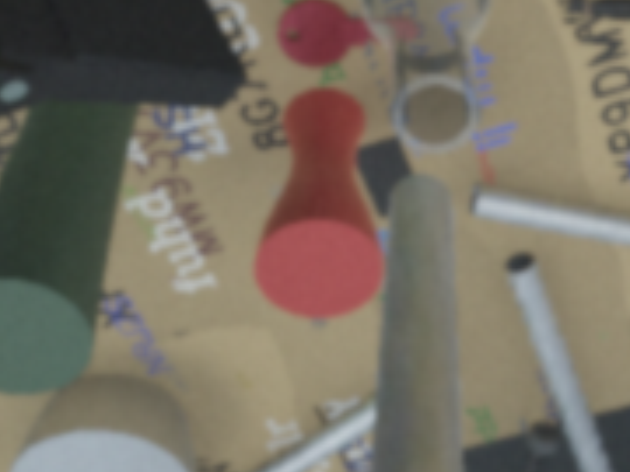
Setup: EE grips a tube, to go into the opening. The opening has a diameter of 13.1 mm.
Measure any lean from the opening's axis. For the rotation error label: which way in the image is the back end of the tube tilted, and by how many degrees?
Left, 1.5°

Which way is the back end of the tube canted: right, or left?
It's canted left.

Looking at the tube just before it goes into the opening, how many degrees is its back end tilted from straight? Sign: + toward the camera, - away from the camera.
+8.6°

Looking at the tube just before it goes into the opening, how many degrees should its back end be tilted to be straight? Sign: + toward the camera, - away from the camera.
-8.6°

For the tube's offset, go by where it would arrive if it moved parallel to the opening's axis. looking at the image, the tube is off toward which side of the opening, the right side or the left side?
the left side

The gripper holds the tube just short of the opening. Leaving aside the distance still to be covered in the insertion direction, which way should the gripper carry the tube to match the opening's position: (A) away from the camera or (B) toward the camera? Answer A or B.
B

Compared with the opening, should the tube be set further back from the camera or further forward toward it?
Further forward
